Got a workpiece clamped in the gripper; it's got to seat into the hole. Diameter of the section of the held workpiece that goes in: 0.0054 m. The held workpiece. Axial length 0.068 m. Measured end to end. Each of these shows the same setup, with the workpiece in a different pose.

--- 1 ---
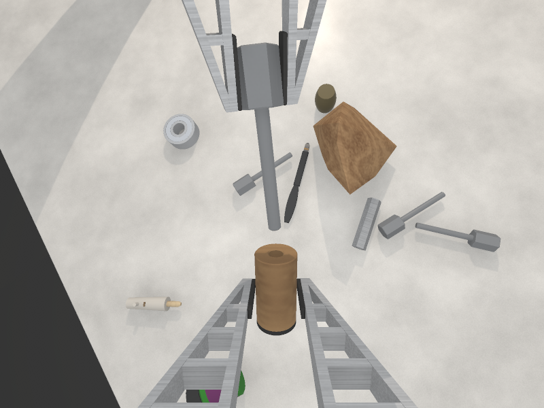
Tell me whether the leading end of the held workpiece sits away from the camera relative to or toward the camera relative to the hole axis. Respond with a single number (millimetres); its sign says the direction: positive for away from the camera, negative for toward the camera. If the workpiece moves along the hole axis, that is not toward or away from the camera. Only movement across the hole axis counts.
+1.6
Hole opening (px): [275, 253]
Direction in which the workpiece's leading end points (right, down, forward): [0.10, 0.93, 0.35]
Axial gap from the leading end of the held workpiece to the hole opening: 10.8 mm

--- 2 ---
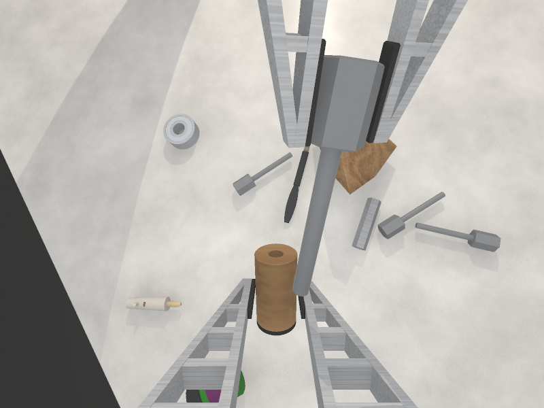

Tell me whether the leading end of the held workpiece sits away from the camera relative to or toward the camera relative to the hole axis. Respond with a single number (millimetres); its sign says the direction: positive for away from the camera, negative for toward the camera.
-30.4
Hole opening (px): [275, 253]
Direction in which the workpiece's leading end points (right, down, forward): [-0.13, 0.90, 0.40]
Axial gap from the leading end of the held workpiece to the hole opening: 2.7 mm

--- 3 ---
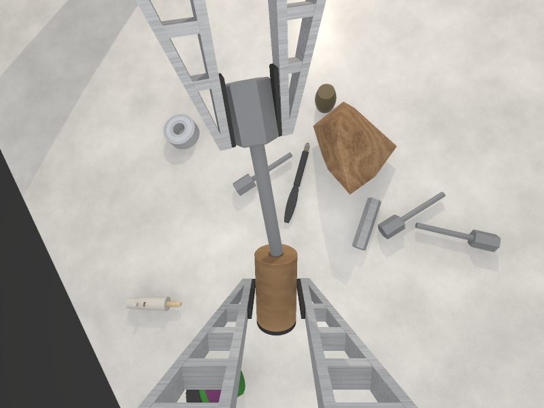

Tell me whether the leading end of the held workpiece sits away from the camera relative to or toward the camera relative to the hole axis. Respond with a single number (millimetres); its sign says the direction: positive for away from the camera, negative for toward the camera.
-1.3
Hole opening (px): [275, 253]
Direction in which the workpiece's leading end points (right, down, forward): [0.16, 0.88, 0.44]
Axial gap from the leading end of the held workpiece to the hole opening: 0.6 mm

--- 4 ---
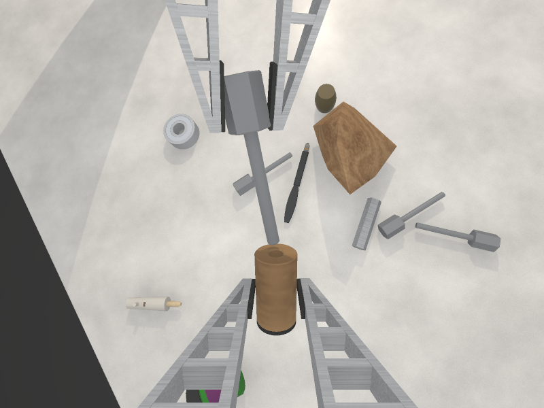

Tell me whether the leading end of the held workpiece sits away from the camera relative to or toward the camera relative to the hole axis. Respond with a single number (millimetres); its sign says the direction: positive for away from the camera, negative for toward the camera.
+3.7
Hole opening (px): [275, 253]
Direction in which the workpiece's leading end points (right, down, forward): [0.19, 0.91, 0.36]
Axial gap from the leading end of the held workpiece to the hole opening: 3.2 mm

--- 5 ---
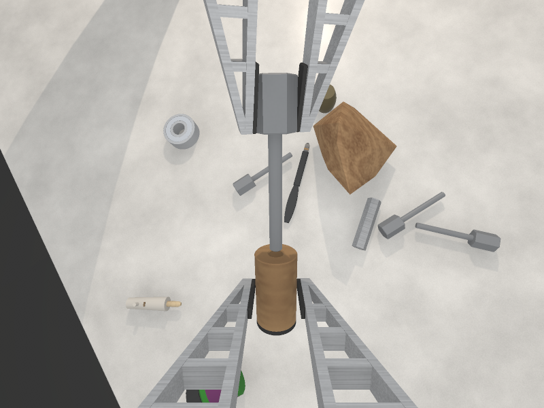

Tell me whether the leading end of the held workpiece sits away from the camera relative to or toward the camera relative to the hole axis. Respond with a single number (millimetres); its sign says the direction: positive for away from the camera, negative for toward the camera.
0.0
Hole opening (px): [275, 253]
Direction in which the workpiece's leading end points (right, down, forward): [0.01, 0.94, 0.33]
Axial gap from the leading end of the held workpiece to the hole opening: 1.8 mm

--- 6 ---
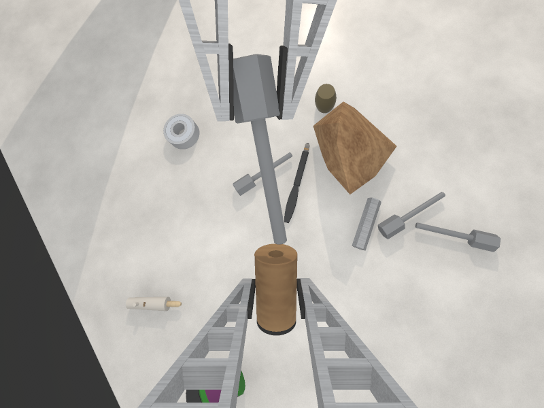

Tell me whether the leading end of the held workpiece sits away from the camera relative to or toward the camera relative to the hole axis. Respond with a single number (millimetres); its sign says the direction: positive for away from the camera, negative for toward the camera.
-4.2
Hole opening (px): [275, 253]
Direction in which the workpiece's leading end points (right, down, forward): [0.18, 0.94, 0.29]
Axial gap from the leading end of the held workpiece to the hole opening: 7.3 mm

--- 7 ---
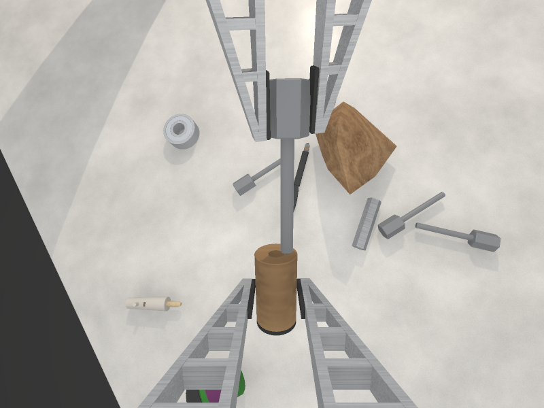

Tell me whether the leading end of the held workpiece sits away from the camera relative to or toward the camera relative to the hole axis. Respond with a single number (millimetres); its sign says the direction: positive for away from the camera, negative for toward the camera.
+0.9
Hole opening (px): [275, 253]
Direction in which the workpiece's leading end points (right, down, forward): [0.01, 0.94, 0.34]
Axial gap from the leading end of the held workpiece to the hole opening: 0.2 mm

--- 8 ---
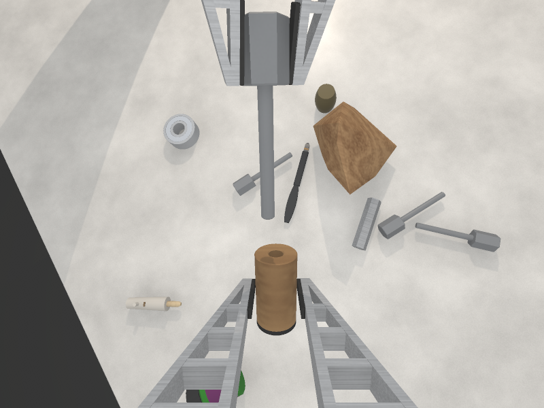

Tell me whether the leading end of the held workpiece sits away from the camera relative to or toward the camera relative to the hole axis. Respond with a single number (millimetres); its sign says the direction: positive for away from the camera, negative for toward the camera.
-3.3
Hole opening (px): [275, 253]
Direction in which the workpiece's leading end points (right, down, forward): [0.02, 0.93, 0.37]
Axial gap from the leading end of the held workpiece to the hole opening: 17.9 mm
